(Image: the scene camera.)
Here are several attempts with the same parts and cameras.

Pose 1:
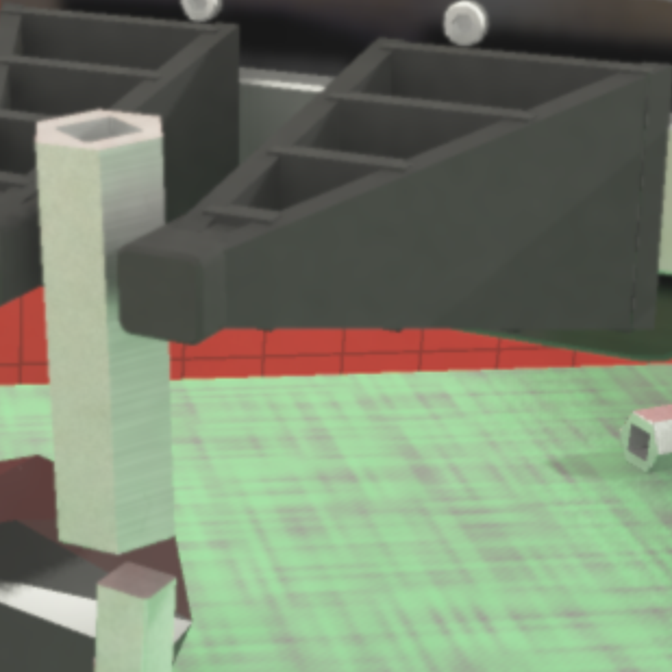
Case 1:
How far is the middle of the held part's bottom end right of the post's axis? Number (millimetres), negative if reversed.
-2

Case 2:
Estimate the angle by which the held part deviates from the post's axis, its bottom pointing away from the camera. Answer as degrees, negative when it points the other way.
1

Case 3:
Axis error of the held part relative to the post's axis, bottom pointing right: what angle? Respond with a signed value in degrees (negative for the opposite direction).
4

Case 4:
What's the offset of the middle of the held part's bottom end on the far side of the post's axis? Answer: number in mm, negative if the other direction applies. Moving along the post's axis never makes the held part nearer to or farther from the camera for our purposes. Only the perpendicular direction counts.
1

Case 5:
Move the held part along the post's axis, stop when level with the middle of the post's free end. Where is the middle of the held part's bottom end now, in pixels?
[115, 573]

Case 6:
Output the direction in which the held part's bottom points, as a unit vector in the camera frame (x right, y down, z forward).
[0.05, 0.92, 0.39]

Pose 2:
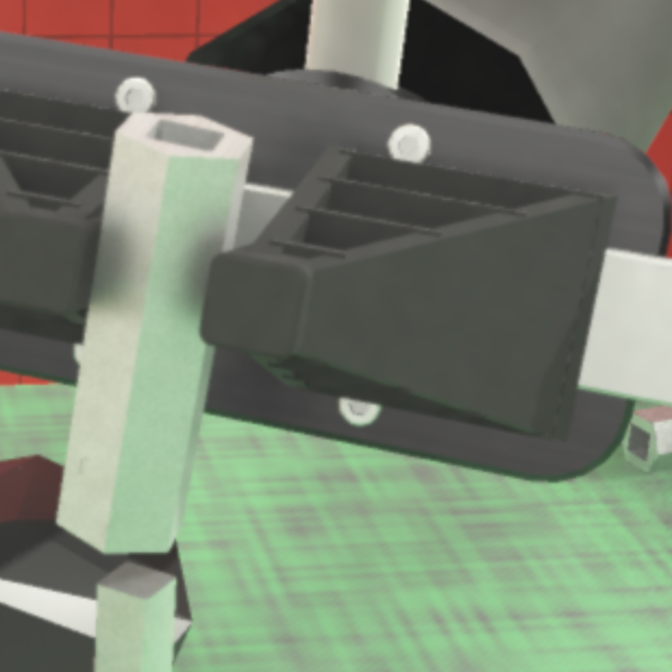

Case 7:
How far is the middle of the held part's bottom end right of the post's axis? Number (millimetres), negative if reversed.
-2

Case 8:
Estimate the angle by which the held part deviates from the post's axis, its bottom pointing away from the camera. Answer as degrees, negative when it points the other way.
3

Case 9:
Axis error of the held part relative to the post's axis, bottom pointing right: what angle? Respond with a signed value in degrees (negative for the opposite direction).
-7

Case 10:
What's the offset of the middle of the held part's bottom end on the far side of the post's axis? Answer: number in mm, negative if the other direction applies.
0

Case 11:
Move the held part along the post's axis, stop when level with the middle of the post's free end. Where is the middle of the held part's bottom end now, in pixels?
[118, 578]

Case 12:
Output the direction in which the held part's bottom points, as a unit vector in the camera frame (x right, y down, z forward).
[-0.14, 0.90, 0.42]

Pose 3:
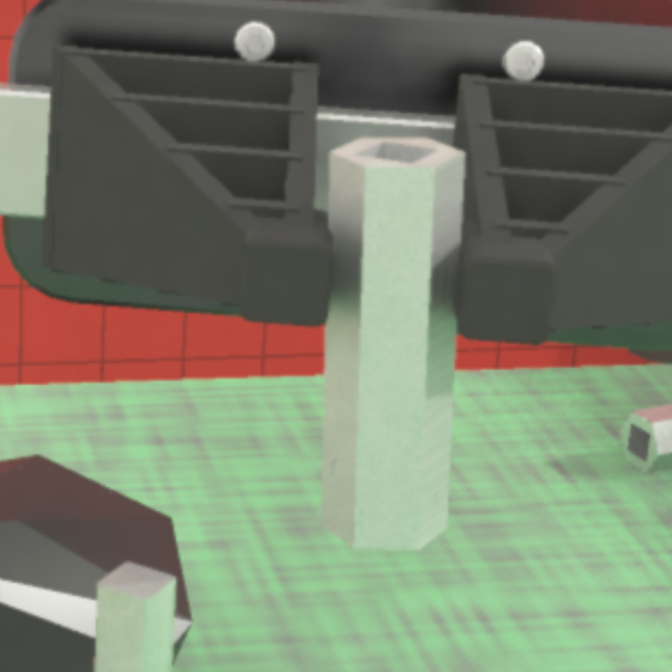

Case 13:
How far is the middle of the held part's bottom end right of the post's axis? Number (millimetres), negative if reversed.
26

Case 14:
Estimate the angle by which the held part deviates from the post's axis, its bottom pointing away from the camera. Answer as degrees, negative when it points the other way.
-1

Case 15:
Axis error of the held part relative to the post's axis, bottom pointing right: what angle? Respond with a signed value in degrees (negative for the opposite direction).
2

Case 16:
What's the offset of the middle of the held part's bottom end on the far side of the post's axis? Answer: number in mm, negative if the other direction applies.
16

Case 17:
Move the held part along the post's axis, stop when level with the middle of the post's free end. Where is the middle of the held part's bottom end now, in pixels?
[383, 532]

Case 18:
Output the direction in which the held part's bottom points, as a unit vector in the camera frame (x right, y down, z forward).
[0.02, 0.93, 0.36]

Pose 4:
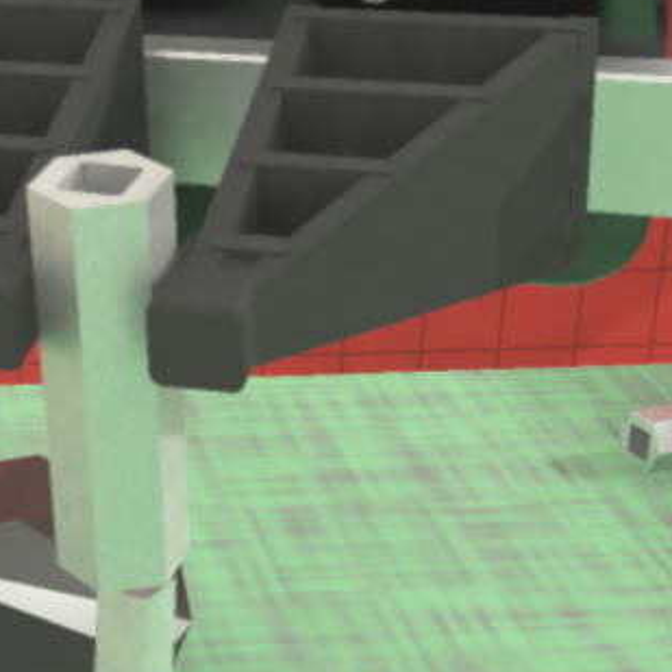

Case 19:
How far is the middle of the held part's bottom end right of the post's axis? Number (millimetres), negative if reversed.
-1

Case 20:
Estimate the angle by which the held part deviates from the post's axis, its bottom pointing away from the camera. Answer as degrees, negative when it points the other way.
7

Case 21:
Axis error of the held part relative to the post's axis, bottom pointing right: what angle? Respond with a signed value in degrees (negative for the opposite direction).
5

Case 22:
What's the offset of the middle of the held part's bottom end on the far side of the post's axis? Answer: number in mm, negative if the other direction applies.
-2

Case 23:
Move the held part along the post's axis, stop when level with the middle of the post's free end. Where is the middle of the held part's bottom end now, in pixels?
[123, 590]

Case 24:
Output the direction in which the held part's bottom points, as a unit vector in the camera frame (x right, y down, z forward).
[0.06, 0.87, 0.49]

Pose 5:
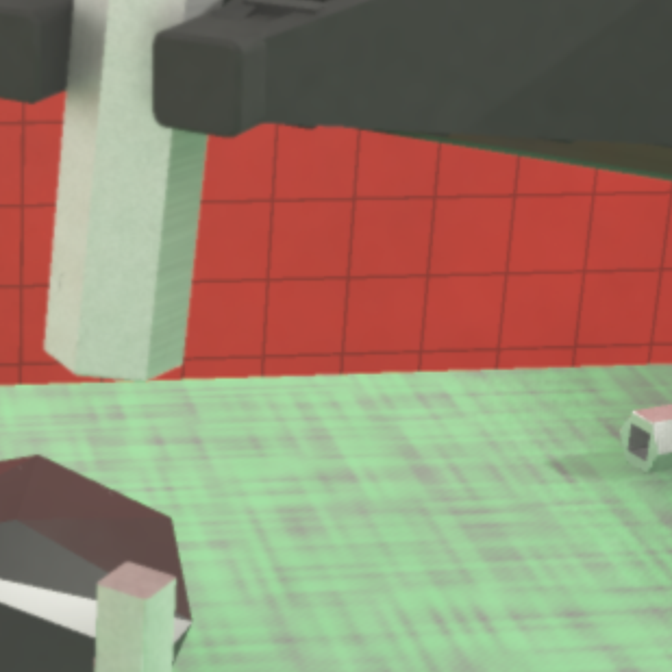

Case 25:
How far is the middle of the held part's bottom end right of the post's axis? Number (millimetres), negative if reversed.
-3

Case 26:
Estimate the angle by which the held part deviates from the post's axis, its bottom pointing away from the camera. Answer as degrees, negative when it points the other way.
-2

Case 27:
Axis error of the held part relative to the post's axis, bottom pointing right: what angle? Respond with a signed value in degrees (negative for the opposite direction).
-4

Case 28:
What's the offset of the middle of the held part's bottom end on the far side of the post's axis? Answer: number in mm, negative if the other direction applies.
-2

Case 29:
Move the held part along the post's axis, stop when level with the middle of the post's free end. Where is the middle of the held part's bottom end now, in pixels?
[106, 587]

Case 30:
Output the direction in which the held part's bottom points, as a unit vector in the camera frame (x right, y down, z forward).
[-0.09, 0.93, 0.35]

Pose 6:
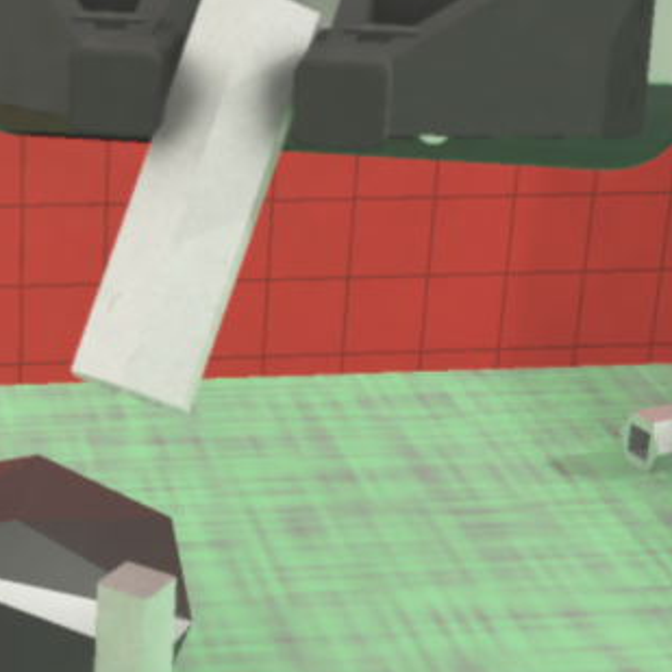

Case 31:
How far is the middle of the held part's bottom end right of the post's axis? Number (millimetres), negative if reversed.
-1

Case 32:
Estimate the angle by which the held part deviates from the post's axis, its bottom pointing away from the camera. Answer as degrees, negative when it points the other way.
-25

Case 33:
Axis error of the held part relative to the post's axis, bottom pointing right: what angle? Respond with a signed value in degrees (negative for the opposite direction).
-17

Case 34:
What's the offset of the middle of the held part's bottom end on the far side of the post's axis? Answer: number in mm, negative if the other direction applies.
4

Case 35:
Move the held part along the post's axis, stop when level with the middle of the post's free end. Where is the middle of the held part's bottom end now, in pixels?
[124, 564]

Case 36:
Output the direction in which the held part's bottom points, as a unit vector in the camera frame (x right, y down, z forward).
[-0.33, 0.94, -0.04]

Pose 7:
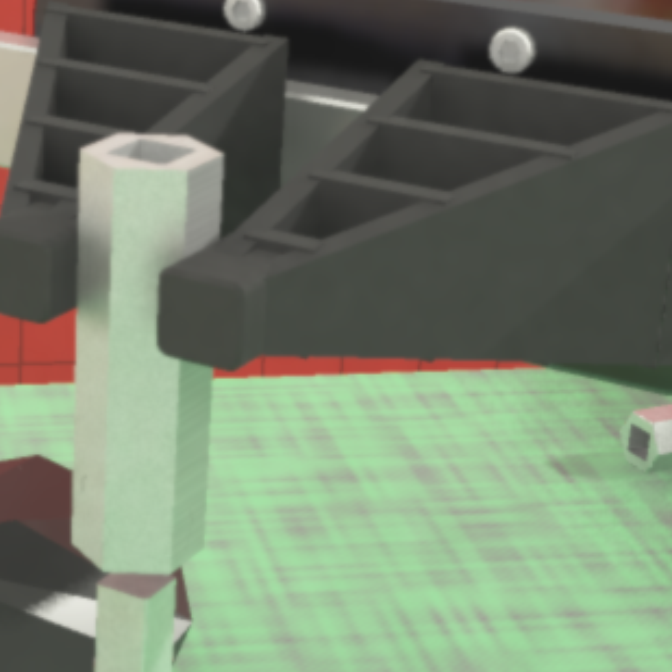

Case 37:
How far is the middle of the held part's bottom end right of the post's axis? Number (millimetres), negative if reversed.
0

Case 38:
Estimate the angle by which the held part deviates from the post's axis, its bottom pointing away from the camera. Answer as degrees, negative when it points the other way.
0

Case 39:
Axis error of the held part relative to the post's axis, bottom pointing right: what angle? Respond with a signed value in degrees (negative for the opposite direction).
0

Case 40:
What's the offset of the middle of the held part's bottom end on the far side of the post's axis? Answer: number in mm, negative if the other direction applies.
0

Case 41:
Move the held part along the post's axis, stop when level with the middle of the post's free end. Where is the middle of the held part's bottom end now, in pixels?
[136, 580]

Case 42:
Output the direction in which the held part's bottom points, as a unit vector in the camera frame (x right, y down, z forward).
[-0.02, 0.92, 0.38]

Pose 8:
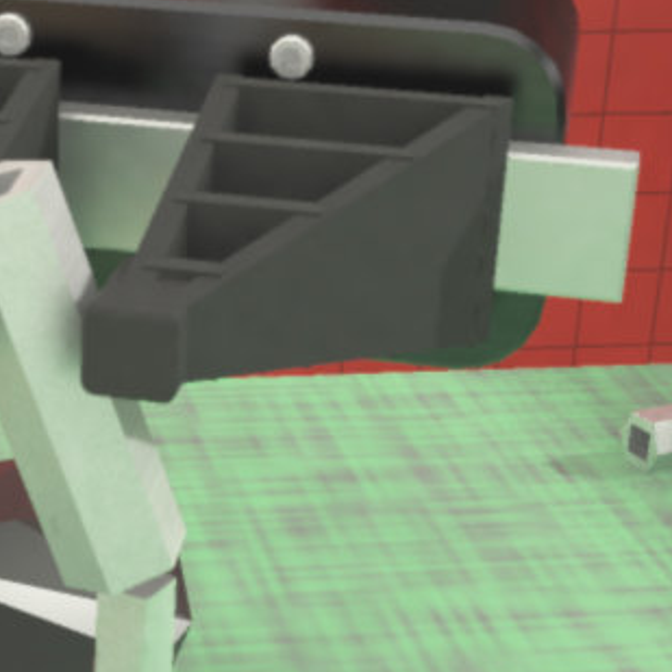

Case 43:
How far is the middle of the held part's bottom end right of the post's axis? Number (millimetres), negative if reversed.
-1

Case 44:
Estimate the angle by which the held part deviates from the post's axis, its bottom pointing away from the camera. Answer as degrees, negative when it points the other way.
2

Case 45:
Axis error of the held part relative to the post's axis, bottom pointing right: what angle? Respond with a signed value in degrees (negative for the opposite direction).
20

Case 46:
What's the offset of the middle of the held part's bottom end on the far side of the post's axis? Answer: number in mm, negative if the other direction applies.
-2

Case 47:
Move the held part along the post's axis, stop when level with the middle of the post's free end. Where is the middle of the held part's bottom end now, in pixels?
[126, 590]

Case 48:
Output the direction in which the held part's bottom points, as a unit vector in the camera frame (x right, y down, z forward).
[0.33, 0.86, 0.39]
